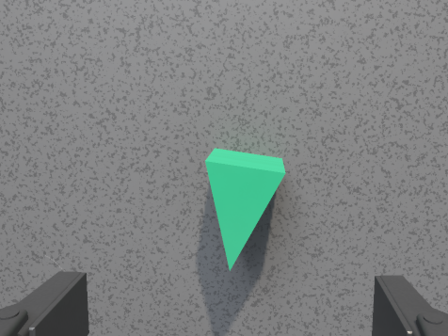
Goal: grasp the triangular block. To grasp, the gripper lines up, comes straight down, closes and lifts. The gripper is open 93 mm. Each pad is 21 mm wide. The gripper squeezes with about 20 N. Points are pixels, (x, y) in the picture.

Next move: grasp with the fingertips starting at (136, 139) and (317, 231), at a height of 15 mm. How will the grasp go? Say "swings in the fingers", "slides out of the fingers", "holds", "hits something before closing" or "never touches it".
holds
